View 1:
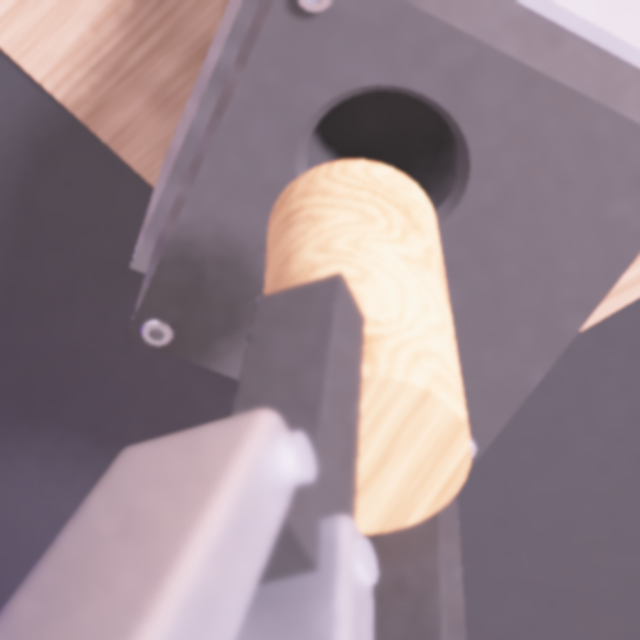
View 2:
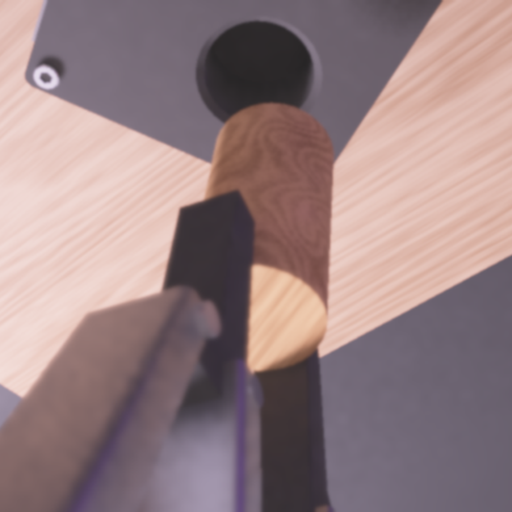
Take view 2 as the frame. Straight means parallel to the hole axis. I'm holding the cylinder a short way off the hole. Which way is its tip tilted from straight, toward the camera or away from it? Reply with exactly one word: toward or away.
toward
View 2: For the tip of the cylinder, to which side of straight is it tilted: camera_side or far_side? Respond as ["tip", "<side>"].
["tip", "camera_side"]
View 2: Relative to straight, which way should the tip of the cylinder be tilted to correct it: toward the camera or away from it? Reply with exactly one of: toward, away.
away
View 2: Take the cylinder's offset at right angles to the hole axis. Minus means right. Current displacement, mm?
-4.7 mm
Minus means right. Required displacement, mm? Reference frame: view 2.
4.7 mm
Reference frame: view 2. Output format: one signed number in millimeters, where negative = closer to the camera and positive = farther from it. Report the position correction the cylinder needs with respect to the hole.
-4.2
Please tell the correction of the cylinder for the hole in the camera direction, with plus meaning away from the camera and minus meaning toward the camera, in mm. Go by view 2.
-4.2 mm
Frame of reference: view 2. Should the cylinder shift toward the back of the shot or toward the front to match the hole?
Toward the front
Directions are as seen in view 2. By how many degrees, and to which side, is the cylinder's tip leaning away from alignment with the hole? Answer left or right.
4 degrees, right
